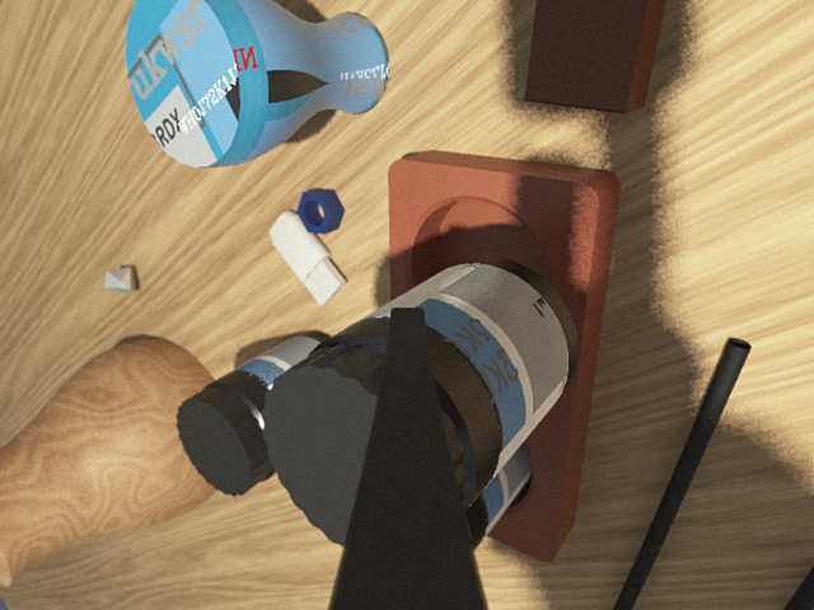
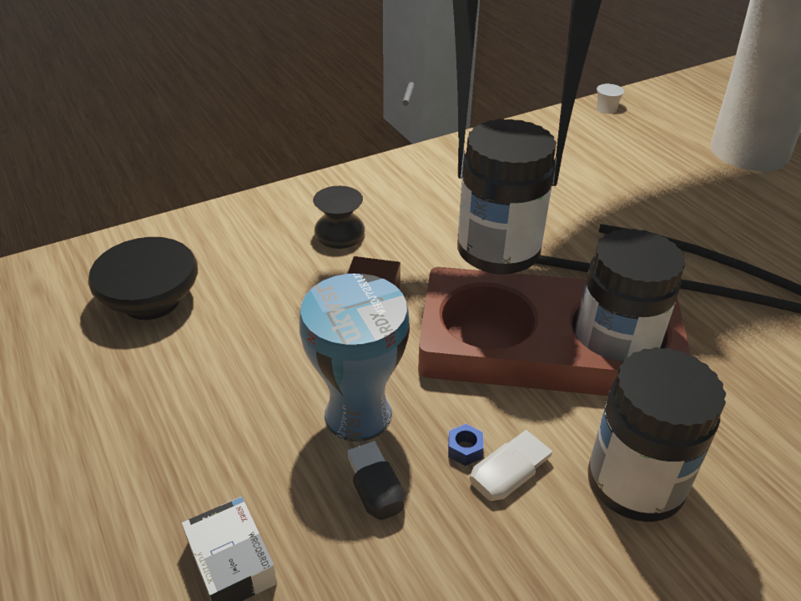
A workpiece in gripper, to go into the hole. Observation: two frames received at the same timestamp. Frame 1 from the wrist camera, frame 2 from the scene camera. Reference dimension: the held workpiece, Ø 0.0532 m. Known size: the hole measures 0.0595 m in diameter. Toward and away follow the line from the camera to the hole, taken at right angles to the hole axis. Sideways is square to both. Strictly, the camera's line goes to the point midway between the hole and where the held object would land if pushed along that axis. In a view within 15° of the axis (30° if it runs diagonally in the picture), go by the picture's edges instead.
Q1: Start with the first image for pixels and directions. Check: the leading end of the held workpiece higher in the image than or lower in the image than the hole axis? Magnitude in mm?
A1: 20.9 mm lower

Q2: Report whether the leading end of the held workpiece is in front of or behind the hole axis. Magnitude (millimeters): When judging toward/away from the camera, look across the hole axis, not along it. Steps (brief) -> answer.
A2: The first image: leading end at x=499, y=333, hole at x=473, y=278
The second image: leading end at x=498, y=249, hole at x=488, y=314
Let g be the gap along the axis, d the offset away from the first image's camera, and s the offset downward in the first image
s ≈ 20.9 mm
In the first image it looks 2.6 mm out along the axis: 0.57 g + 0.82 d - 0.06 s = 2.6
In the second image it looks 41.5 mm out along the axis: 0.74 g - 0.45 d + 0.49 s = 41.5
Solving: g = 31.7 mm, d = -17.3 mm
Final answer: 17.3 mm in front
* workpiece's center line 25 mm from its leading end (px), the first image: x=461, y=366
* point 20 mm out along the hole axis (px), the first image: x=446, y=296
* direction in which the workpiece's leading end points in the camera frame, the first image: [0.56, -0.35, 0.75]
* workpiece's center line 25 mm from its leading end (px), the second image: x=502, y=217
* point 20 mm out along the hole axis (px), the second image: x=491, y=290
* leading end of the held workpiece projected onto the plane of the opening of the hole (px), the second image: x=493, y=287
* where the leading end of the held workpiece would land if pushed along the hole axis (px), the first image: x=539, y=300
